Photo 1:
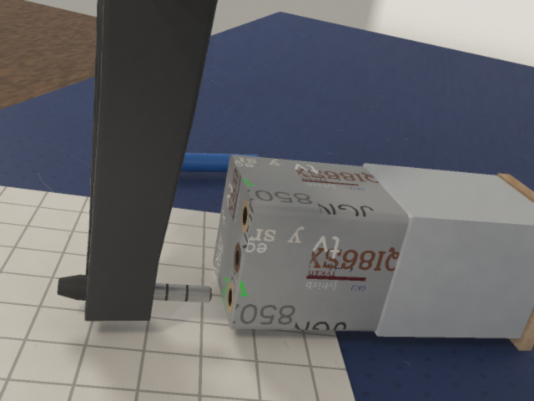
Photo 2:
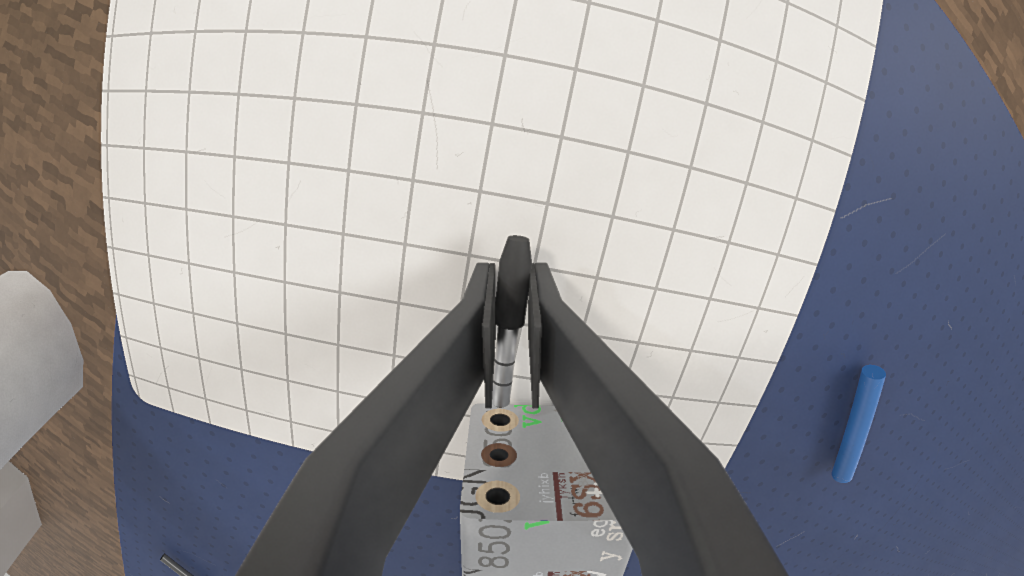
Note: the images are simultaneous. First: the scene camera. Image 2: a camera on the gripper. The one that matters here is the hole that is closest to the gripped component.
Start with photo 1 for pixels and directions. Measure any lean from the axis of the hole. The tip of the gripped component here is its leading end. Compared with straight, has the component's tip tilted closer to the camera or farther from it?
Closer to the camera.

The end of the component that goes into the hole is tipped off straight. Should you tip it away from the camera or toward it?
away

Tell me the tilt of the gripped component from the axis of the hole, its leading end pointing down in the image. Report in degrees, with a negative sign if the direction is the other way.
1

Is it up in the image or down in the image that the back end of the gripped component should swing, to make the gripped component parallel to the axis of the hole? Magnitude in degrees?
Down, 1°

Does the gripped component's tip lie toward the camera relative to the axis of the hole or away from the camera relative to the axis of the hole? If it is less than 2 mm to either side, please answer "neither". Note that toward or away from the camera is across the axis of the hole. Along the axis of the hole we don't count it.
neither

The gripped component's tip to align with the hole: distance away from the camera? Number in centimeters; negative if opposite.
0.10
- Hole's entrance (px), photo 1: [230, 297]
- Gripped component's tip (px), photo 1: [211, 294]
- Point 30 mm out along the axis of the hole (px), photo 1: [152, 295]
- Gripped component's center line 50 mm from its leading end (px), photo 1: [75, 287]
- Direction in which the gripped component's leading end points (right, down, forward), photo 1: [0.97, 0.08, 0.21]
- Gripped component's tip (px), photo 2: [499, 403]
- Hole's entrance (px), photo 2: [500, 419]
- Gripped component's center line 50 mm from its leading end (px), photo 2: [516, 258]
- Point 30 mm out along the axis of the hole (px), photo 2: [503, 342]
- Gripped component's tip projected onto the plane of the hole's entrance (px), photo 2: [498, 422]
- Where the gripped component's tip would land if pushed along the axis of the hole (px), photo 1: [230, 295]

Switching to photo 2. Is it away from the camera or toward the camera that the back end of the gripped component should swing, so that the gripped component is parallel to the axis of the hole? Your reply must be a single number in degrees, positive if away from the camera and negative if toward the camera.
-1
